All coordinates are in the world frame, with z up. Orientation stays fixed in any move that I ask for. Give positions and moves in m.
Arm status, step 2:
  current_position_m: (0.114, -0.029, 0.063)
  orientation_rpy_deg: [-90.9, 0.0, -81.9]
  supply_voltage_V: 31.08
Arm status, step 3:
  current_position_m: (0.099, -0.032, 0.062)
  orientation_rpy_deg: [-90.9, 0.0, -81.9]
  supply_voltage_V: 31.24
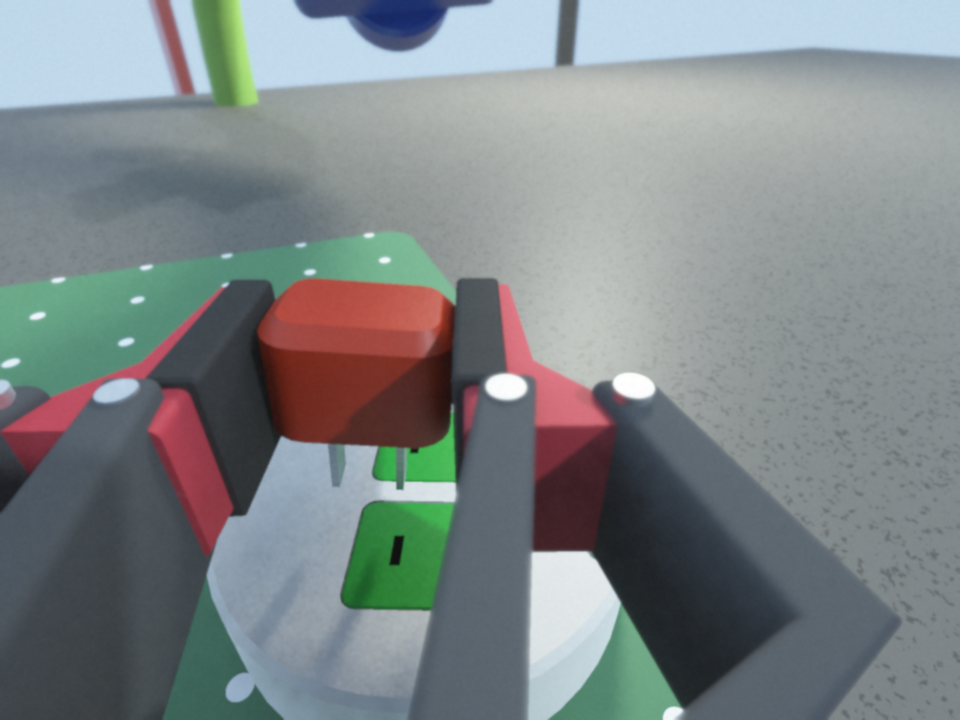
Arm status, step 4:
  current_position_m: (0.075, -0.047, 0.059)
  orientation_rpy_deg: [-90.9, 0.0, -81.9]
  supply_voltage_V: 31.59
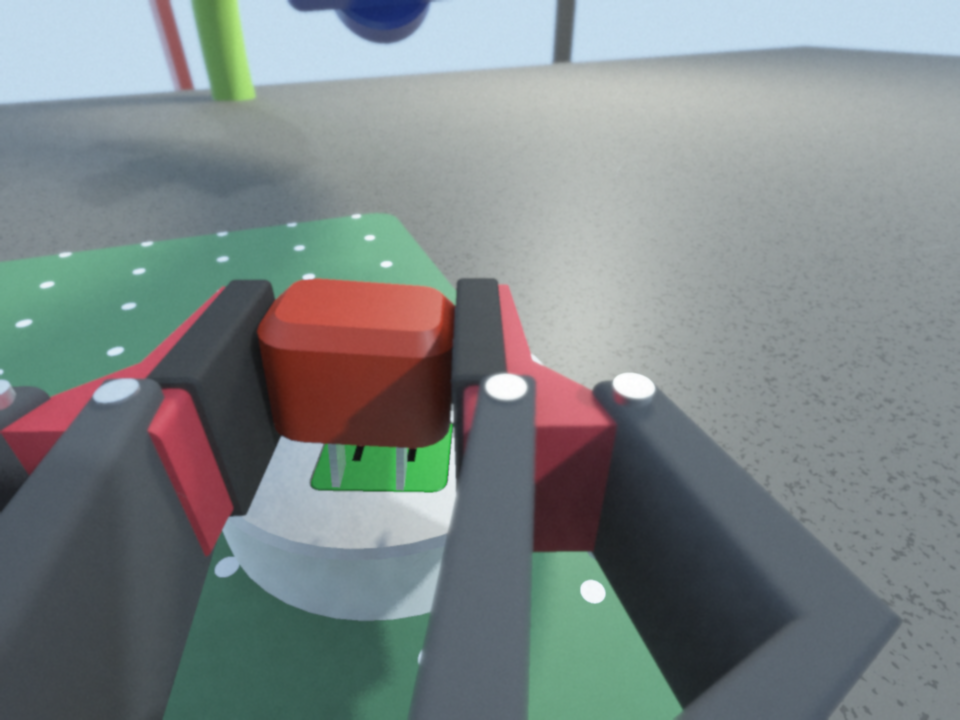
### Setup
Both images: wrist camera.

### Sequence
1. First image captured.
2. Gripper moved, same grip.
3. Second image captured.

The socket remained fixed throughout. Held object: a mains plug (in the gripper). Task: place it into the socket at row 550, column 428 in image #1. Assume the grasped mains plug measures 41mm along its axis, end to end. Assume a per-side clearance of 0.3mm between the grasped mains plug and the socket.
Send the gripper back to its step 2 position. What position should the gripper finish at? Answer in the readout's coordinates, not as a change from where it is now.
(0.114, -0.029, 0.063)
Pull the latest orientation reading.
[-90.9, 0.0, -81.9]
